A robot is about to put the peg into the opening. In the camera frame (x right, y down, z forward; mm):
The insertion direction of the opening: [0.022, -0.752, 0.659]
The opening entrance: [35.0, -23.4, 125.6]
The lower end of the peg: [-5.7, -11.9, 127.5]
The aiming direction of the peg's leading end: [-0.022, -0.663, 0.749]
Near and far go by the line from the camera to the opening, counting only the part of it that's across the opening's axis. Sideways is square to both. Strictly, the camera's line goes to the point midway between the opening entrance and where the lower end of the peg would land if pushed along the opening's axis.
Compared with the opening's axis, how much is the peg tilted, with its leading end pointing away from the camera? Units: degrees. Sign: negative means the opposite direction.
7
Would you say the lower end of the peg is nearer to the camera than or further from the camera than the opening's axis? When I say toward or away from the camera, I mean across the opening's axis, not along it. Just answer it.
Further
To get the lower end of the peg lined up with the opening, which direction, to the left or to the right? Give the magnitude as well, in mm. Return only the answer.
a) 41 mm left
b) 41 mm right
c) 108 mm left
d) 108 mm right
b
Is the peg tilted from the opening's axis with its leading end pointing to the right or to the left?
Left
